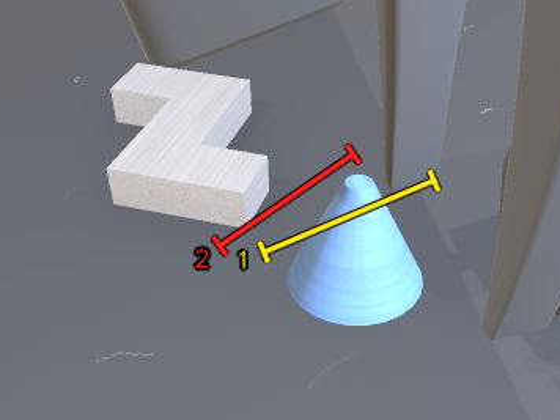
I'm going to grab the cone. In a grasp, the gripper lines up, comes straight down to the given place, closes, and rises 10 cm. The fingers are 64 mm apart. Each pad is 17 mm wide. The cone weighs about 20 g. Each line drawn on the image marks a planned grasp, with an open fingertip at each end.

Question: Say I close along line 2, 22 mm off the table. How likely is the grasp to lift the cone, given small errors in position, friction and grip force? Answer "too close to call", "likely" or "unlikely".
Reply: unlikely
